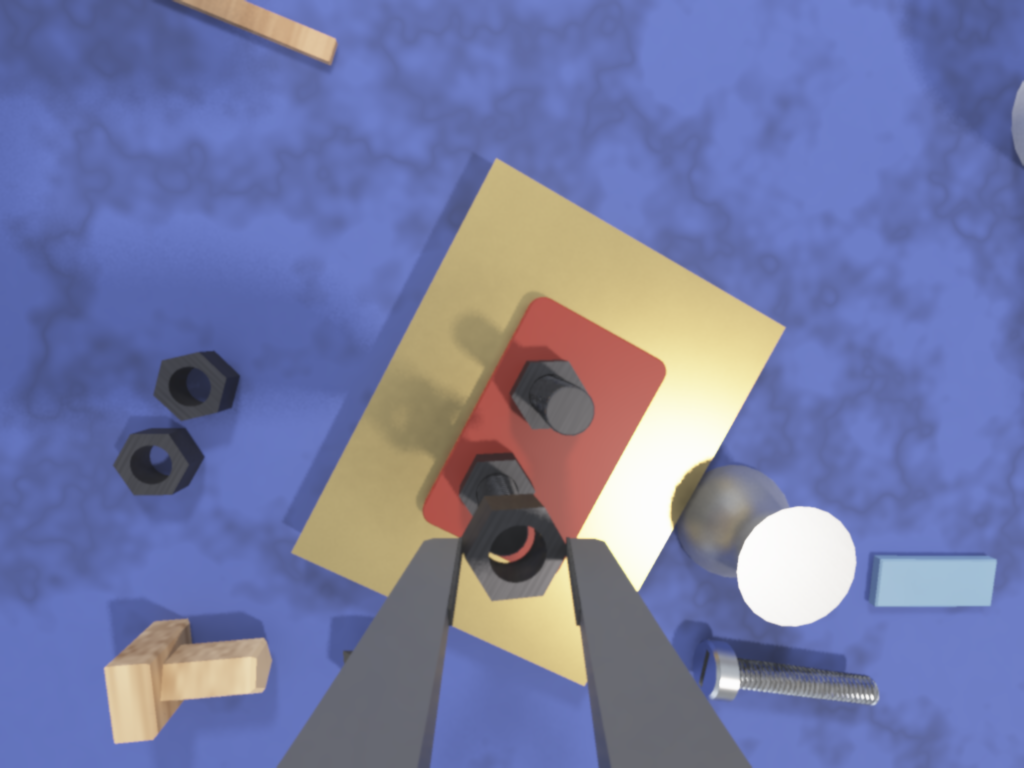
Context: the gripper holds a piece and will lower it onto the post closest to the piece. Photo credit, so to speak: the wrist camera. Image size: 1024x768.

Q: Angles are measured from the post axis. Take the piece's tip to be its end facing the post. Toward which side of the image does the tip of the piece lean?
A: Left
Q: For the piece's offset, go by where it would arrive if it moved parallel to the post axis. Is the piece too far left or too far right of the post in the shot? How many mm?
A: Right, 1 mm
